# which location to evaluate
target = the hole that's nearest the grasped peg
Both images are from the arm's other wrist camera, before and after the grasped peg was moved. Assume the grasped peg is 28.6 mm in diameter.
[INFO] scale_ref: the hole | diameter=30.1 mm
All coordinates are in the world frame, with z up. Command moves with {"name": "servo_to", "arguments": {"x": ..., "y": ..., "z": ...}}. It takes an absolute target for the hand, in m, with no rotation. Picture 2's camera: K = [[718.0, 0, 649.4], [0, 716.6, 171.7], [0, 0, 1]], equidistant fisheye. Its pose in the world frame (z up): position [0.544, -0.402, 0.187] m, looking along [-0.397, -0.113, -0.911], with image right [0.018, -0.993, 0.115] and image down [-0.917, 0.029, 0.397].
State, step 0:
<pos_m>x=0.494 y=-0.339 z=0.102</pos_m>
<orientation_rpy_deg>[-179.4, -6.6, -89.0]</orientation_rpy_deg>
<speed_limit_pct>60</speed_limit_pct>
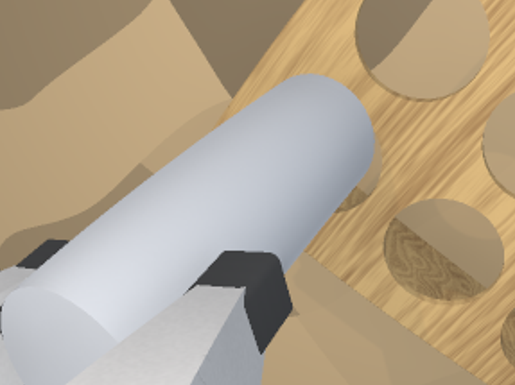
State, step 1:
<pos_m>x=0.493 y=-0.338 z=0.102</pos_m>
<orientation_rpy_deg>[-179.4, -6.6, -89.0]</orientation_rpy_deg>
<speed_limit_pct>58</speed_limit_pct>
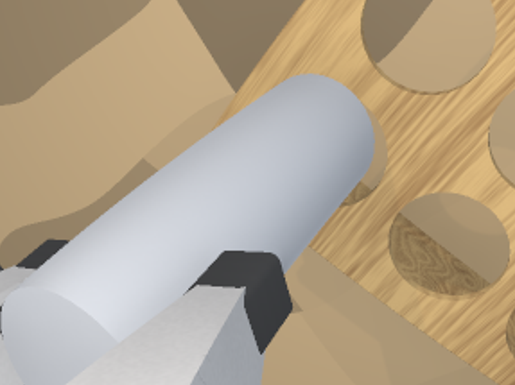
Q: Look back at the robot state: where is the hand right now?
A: x=0.493 y=-0.338 z=0.102
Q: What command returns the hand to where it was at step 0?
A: {"name": "servo_to", "arguments": {"x": 0.494, "y": -0.339, "z": 0.102}}
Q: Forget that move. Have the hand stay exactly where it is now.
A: {"name": "servo_to", "arguments": {"x": 0.493, "y": -0.338, "z": 0.102}}
